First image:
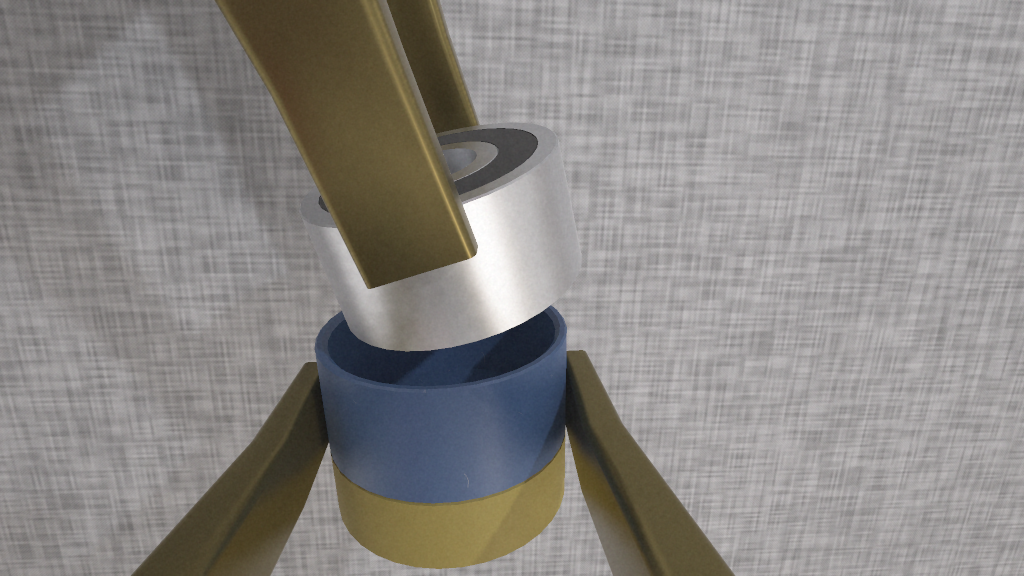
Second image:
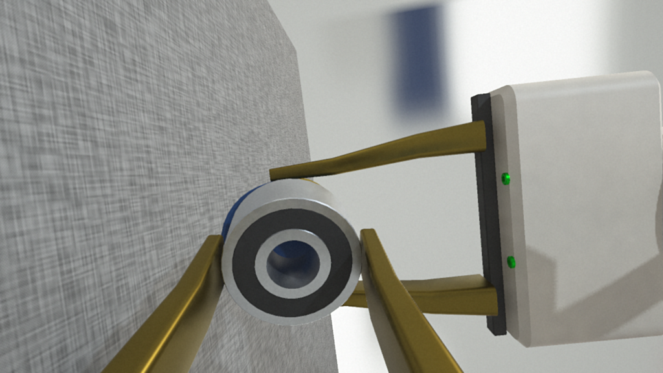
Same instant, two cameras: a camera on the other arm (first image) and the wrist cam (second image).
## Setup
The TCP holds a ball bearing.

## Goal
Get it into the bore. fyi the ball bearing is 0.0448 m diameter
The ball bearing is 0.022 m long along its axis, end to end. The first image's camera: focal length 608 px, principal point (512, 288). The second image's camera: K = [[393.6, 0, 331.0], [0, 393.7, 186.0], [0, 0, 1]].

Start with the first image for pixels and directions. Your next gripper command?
Swing the ball bearing's tail end 13 degrees right and 6 degrees to the far side, pivoting on its leading end. Shift the ball bearing 4.4 mm left and 6.0 mm to the far side. Then guide it straight in.
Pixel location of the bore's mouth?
(443, 326)
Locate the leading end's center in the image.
(462, 278)
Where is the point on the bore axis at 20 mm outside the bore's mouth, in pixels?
(436, 230)
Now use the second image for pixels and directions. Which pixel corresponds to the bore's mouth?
(282, 243)
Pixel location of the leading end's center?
(291, 237)
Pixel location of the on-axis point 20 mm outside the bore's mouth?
(274, 256)
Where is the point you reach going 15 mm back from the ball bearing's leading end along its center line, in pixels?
(292, 255)
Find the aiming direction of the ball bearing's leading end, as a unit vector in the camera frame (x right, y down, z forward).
[-0.12, -0.28, 0.95]
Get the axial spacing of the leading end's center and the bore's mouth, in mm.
12.3
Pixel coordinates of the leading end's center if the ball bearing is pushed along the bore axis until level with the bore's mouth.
(295, 230)
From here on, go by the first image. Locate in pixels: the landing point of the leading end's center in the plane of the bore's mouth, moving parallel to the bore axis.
(466, 337)
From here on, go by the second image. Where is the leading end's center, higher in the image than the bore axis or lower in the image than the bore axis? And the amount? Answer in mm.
5.3 mm higher
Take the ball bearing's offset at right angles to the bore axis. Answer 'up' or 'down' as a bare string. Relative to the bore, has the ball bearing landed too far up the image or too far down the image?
up
